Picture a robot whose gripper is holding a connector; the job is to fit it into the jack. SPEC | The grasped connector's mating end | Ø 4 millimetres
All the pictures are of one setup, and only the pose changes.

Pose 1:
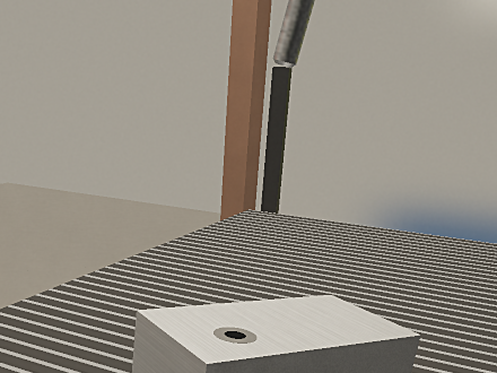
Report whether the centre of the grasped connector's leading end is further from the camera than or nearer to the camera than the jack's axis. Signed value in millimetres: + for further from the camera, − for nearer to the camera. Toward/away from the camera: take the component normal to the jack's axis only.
-2.7

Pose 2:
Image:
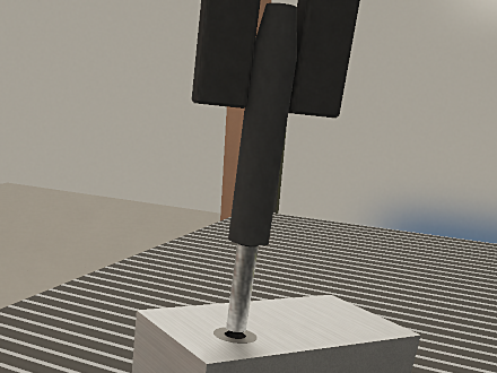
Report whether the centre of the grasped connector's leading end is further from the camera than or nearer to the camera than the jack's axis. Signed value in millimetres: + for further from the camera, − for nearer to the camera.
0.0

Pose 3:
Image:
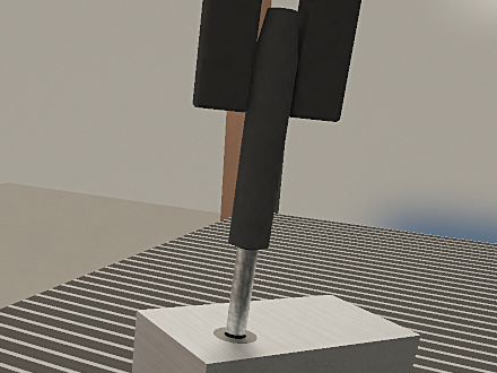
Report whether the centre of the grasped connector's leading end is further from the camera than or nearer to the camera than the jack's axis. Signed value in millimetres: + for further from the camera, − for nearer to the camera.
0.0

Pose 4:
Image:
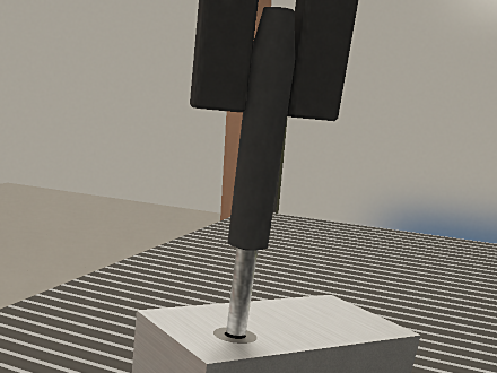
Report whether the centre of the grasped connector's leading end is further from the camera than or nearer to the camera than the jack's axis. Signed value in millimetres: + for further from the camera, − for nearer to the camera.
0.0
